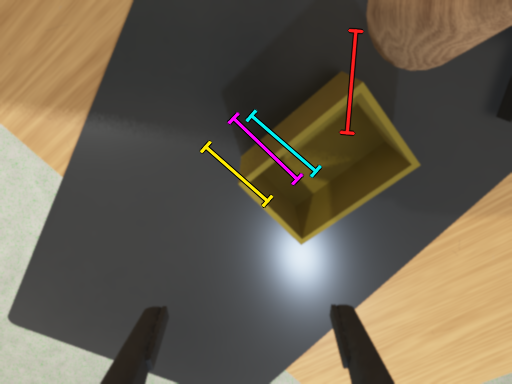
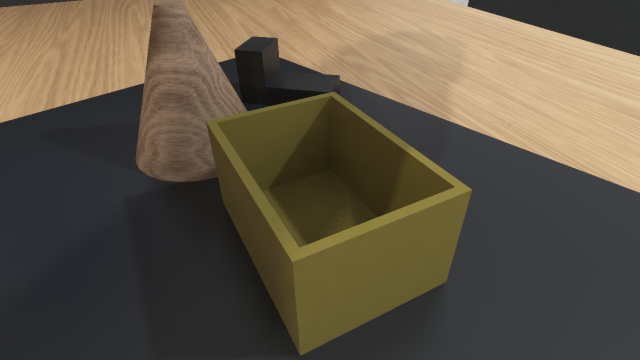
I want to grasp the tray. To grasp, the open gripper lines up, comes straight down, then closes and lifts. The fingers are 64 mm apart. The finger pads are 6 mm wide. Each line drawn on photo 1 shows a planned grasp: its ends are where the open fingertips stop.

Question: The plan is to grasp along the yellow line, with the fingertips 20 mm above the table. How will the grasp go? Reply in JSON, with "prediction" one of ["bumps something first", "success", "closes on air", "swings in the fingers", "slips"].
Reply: {"prediction": "bumps something first"}
